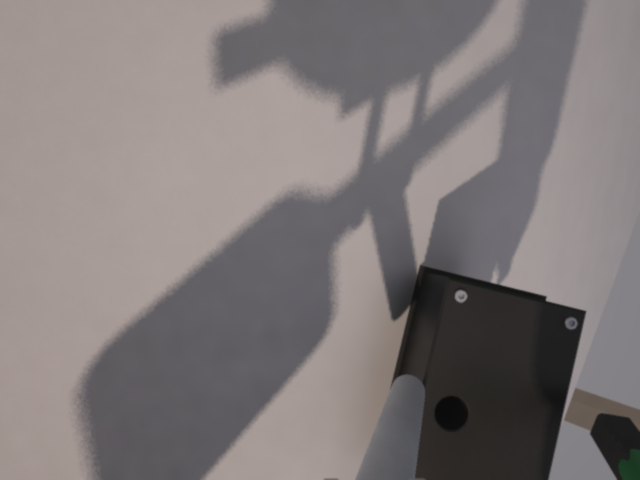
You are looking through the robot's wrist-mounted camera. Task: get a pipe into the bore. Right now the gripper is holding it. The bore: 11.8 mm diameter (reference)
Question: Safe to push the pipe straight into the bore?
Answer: No. Tilt the pipe's rear end 16 degrees right, pivoting on its leading end. Move the pipe 16 mm right and 8 mm down in the image. Then guide it straight in.
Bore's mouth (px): (452, 413)
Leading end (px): (408, 391)
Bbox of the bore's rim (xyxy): [435, 396, 468, 430]
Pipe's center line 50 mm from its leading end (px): (392, 453)
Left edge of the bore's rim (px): (435, 413)
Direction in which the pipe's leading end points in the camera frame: [0.27, 0.04, 0.96]
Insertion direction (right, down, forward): [-0.01, 0.03, 1.00]
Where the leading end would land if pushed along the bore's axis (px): (407, 389)
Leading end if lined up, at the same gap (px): (453, 415)
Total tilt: 16 degrees
